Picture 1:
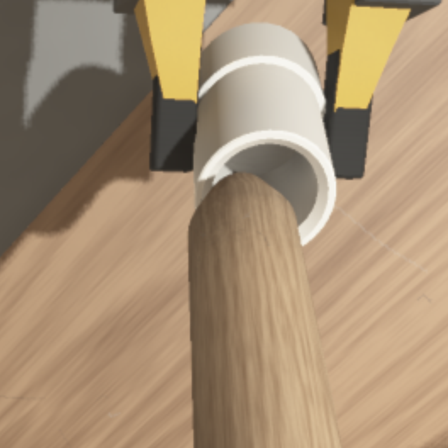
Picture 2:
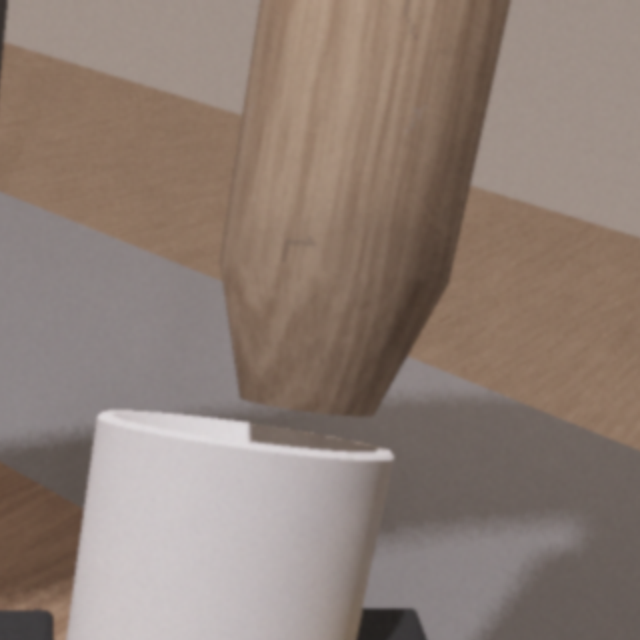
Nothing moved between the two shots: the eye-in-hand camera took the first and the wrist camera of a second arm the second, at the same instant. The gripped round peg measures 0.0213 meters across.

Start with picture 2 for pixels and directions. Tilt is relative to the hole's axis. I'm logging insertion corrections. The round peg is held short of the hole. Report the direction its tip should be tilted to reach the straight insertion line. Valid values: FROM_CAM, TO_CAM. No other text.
TO_CAM
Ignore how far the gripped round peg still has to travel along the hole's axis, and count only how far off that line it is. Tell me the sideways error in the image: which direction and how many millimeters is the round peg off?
Right, 5.6 mm
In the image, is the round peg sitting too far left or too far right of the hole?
Right
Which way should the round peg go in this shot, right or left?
It should go left.
